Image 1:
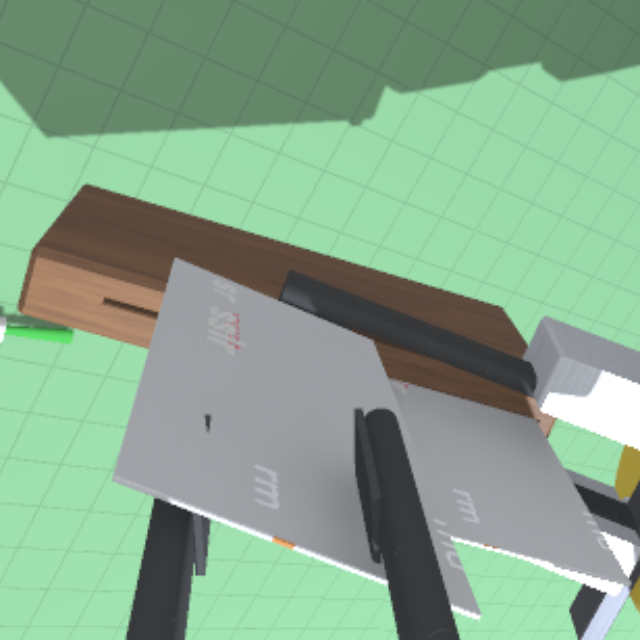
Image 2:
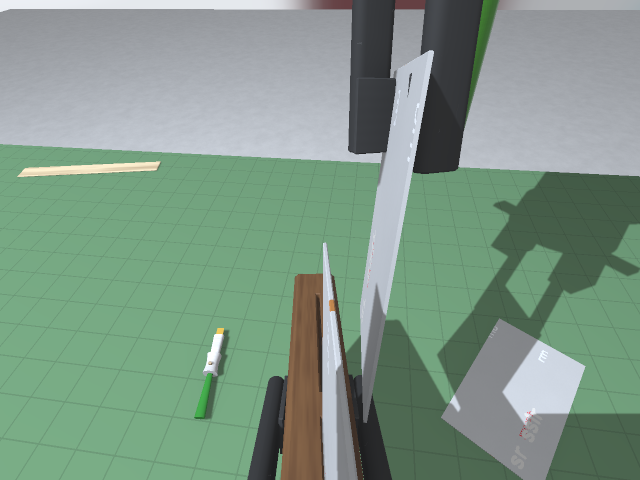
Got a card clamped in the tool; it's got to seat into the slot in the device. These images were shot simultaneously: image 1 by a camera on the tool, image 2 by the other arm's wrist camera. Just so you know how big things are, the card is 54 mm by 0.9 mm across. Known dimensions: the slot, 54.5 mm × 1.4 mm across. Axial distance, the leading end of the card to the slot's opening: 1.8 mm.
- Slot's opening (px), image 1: (207, 329)
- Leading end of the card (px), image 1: (274, 300)
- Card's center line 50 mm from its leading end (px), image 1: (286, 407)
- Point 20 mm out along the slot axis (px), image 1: (200, 373)
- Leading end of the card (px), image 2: (362, 353)
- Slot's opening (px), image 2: (319, 332)
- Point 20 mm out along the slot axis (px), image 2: (319, 285)
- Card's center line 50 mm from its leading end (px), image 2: (385, 209)
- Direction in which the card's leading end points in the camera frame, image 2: [-0.08, 0.92, 0.39]
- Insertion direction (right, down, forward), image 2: [0.00, 0.92, 0.39]
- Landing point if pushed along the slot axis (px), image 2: (362, 357)
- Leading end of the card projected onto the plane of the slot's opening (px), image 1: (274, 297)

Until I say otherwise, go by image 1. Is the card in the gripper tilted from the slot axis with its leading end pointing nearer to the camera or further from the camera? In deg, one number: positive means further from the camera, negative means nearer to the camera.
4

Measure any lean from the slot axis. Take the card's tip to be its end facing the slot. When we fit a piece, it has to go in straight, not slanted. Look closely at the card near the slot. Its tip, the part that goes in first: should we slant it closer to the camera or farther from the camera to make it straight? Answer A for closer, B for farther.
A

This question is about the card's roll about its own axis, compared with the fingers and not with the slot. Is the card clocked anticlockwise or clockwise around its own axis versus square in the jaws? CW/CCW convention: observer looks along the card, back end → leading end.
Clockwise

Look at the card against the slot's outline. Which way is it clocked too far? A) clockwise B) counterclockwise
A

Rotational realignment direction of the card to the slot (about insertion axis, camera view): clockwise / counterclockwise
counterclockwise

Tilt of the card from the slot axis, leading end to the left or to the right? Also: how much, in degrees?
Left, 1 deg

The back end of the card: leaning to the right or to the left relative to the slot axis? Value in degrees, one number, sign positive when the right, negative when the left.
1

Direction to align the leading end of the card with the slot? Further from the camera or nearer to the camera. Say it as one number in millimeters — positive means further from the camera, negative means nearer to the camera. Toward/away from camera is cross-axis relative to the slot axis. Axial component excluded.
10

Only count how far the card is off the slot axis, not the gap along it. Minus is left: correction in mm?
-16 mm

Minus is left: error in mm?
16 mm

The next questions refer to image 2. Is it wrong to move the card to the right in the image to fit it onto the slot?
Yes

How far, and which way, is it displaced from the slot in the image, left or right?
15 mm right
